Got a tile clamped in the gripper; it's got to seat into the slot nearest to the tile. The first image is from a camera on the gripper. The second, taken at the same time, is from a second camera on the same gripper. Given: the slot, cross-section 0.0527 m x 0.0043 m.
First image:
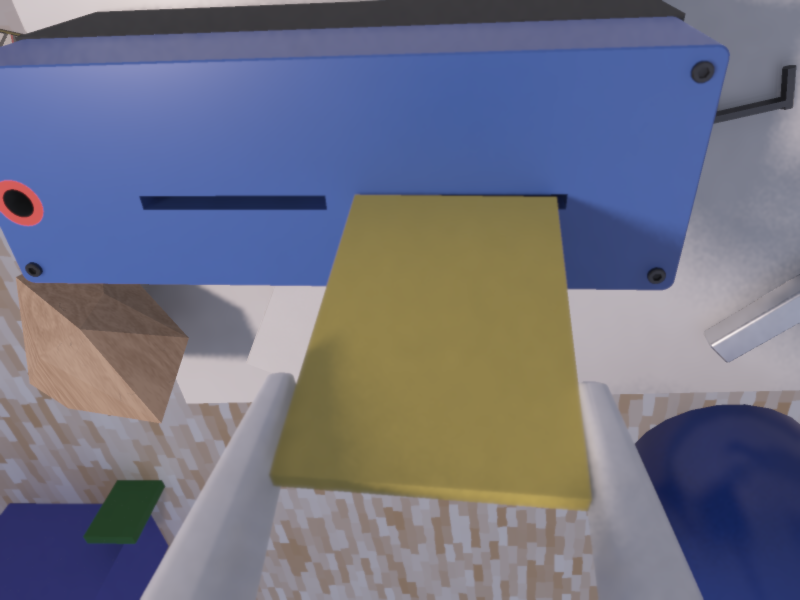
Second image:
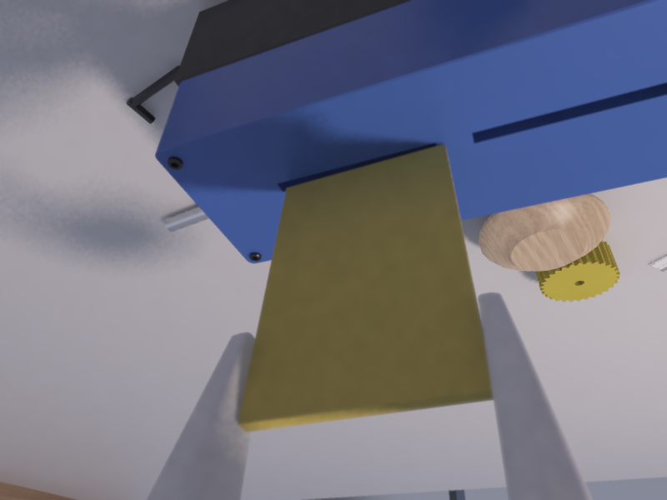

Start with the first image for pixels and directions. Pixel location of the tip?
(453, 201)

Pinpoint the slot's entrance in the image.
(464, 202)

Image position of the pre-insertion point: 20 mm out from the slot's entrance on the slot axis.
(463, 238)

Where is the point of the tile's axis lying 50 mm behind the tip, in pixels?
(439, 343)

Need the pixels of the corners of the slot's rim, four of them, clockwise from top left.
(364, 195), (567, 194), (566, 209), (366, 209)

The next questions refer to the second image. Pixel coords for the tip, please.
(363, 171)

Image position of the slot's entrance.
(354, 168)

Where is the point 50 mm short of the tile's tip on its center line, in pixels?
(361, 289)

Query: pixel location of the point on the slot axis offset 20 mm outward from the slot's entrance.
(354, 216)

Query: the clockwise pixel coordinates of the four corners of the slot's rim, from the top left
(276, 183), (435, 142), (438, 152), (282, 192)

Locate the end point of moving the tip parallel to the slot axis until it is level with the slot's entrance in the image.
(363, 168)

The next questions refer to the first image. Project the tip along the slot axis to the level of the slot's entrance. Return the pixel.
(453, 199)

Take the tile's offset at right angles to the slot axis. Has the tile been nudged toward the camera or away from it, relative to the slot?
Toward it

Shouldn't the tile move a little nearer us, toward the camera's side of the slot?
No

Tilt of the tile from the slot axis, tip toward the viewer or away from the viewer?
Toward

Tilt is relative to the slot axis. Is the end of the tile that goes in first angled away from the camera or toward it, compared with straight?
toward

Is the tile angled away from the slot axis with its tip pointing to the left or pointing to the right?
Right

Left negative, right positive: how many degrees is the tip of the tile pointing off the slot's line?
2°
